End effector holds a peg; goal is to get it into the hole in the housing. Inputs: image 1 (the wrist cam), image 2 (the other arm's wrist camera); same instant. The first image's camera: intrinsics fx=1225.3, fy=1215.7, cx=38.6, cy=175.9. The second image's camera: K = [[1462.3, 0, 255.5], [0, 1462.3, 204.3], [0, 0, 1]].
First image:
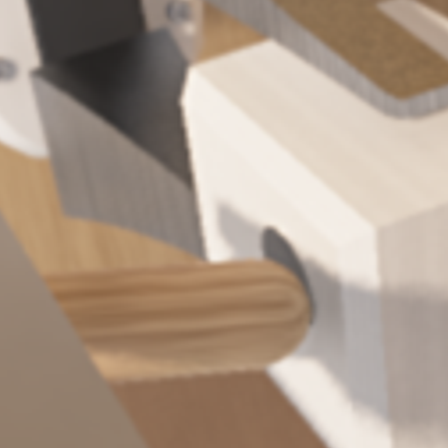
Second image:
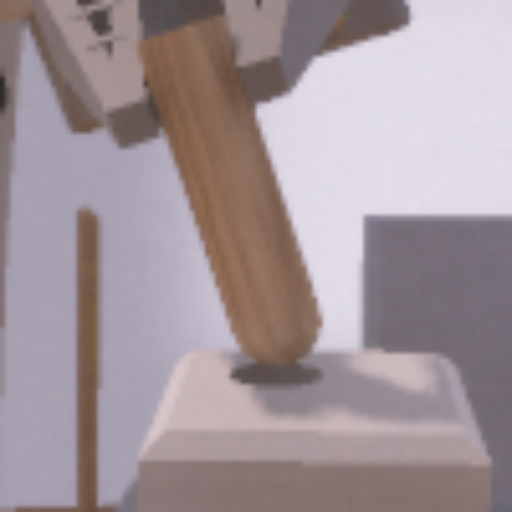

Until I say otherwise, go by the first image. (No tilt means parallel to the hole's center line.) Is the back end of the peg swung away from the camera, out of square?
No
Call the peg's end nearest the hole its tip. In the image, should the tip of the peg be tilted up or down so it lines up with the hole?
up
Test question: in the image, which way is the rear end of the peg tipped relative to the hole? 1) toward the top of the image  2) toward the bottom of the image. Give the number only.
1
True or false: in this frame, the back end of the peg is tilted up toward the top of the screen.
True
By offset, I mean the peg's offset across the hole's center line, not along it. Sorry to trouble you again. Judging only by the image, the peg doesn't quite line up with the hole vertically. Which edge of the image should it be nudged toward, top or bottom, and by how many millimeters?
Top, 3.3 mm
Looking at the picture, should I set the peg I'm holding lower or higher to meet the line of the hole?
higher
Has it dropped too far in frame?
Yes
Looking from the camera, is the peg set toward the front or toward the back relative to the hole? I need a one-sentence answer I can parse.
It is set toward the front.
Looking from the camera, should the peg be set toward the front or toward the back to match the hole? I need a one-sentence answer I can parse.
It should be set toward the back.
